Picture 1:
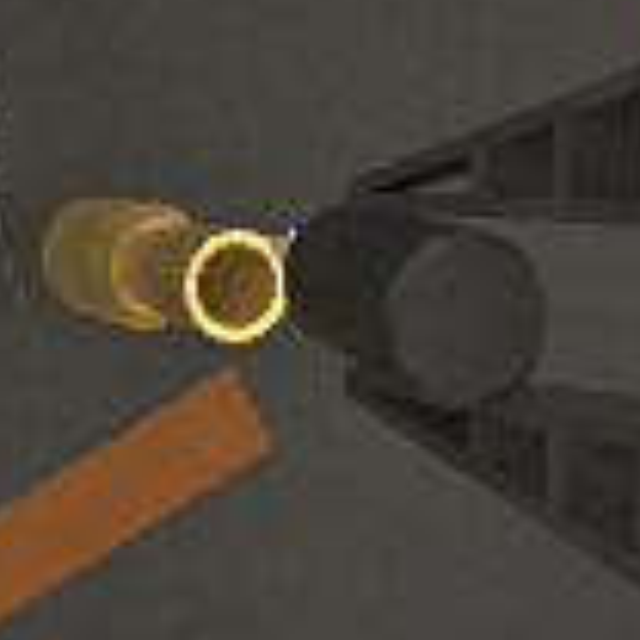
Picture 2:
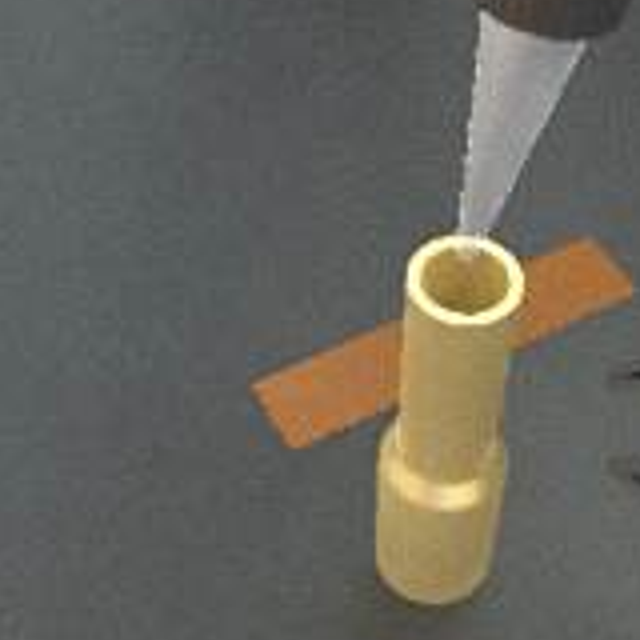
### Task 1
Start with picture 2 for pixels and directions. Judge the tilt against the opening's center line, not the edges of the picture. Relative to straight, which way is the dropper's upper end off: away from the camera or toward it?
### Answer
Its upper end is off away from the camera.
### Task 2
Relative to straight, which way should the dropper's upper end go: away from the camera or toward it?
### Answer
Its upper end should go toward the camera.
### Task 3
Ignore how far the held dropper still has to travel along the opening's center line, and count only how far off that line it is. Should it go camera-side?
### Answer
No.
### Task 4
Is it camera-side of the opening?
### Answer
Yes.
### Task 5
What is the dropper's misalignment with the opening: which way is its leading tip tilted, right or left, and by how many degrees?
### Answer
Left, 7 degrees
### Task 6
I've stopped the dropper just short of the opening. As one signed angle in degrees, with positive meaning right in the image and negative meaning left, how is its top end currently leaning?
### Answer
7°
